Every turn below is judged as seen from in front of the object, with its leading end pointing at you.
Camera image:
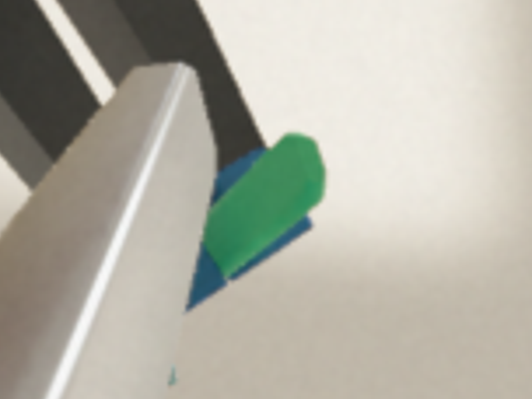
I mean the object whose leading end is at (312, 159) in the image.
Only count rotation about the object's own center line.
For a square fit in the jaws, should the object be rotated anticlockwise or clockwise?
Anticlockwise
